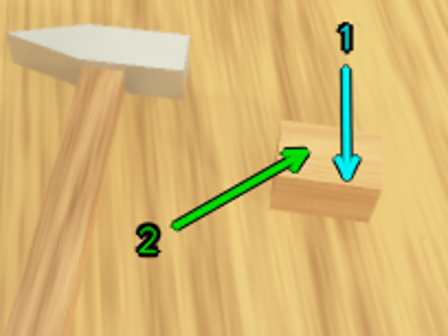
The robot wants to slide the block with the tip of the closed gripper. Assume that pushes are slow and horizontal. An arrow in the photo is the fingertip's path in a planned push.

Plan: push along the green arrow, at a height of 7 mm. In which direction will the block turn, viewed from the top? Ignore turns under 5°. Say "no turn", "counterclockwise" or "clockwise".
clockwise
